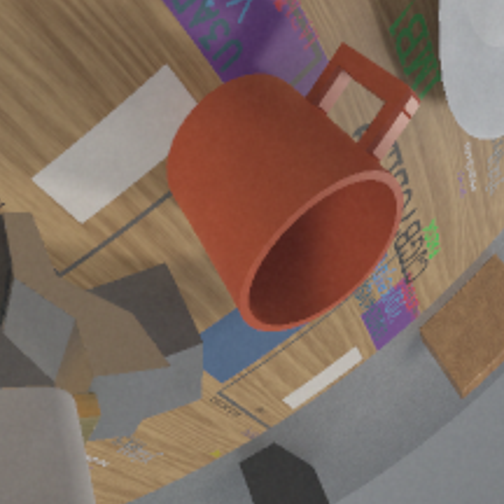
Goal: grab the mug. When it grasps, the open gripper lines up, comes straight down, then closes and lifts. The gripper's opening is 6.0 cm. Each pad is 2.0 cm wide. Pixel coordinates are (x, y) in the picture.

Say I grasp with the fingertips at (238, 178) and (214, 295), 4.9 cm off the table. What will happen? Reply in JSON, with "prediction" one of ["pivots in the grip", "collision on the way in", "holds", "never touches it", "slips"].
{"prediction": "collision on the way in"}
